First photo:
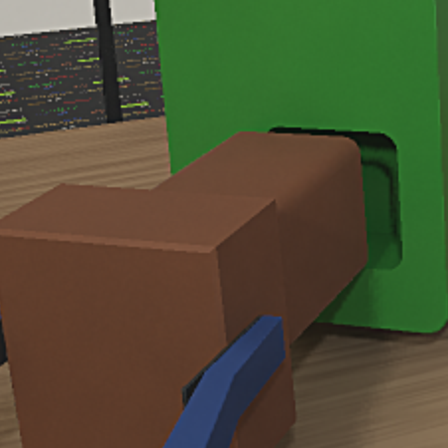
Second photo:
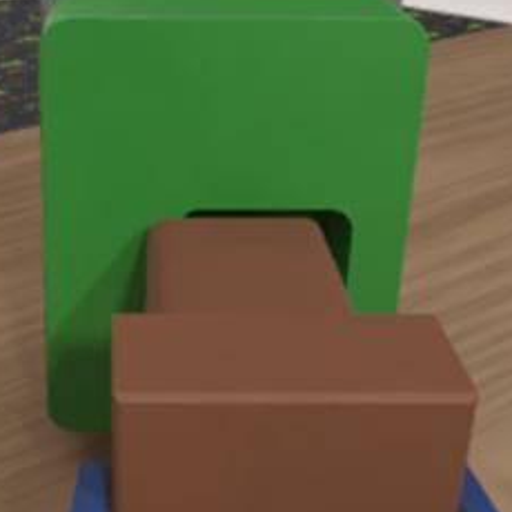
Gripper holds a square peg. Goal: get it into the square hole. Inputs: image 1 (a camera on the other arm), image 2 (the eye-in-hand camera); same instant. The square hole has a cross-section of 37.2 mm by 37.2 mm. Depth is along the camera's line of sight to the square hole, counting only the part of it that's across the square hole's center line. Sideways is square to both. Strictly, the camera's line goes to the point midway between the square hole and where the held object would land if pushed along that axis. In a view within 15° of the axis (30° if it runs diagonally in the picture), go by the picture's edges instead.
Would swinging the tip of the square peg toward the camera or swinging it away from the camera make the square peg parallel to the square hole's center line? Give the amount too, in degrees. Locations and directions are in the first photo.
Away, 1°
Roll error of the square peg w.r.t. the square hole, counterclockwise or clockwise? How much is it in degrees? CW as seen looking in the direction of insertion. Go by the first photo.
0°
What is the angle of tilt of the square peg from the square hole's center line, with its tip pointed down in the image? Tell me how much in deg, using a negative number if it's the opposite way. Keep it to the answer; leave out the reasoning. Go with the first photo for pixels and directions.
-1
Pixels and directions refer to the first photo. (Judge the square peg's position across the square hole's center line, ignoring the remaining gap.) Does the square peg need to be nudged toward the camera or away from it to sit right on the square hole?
Toward it
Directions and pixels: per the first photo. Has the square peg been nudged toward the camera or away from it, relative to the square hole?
Away from it
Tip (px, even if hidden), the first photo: (301, 199)
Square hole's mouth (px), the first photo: (332, 198)
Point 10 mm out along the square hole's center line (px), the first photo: (317, 211)
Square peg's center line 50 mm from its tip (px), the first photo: (206, 278)
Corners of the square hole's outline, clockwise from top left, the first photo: (262, 125), (396, 133), (403, 271), (272, 259)
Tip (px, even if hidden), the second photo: (230, 295)
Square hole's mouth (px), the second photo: (260, 291)
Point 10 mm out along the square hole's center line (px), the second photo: (266, 309)
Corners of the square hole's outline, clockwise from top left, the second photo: (177, 208), (354, 209), (338, 368), (172, 367)
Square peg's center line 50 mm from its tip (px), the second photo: (255, 413)
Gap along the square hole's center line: 4 mm
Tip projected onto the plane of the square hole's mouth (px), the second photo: (228, 287)
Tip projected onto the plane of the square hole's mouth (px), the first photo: (307, 194)
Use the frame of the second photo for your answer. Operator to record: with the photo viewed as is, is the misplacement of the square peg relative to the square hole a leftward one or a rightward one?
Leftward
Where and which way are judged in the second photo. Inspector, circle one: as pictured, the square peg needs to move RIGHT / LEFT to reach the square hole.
Right
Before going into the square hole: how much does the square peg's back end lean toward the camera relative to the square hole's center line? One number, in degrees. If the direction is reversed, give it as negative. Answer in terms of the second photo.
-1
